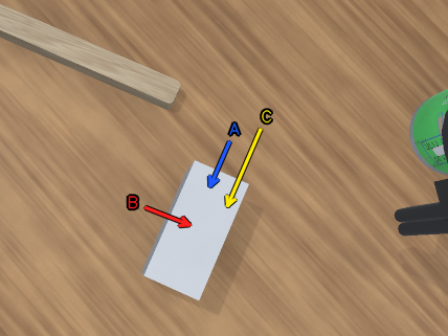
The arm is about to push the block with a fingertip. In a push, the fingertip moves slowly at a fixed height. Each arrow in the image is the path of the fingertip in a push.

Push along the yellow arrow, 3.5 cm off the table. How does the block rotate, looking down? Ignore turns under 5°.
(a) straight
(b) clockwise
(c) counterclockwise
b
